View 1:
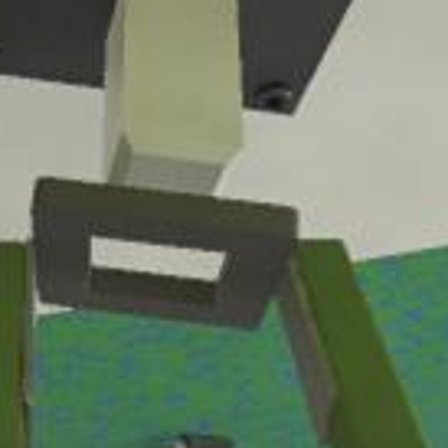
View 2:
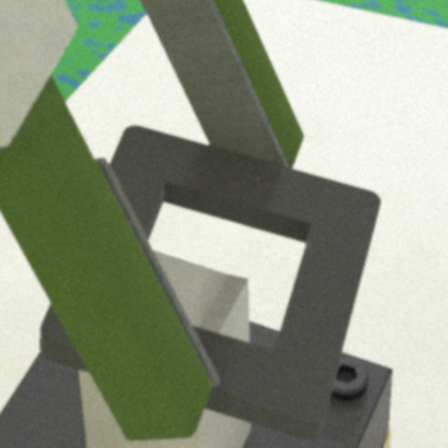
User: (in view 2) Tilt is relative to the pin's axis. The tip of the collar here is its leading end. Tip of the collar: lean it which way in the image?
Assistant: Right

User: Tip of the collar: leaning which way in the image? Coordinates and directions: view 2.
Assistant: Left

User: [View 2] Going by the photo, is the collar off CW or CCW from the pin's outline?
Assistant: It's off 8° CCW.

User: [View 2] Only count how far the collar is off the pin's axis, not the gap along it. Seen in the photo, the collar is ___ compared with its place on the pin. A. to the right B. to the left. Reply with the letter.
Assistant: A

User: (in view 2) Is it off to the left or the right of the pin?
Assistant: right

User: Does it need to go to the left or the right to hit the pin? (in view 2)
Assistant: left

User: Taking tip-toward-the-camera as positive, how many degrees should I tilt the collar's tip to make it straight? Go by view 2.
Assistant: 7 degrees

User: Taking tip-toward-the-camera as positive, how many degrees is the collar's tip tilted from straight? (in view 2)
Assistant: -7 degrees

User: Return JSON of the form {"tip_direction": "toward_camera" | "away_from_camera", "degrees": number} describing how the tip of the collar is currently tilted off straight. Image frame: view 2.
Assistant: {"tip_direction": "away_from_camera", "degrees": 7}

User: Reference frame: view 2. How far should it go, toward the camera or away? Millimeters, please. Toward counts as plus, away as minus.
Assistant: -3 mm
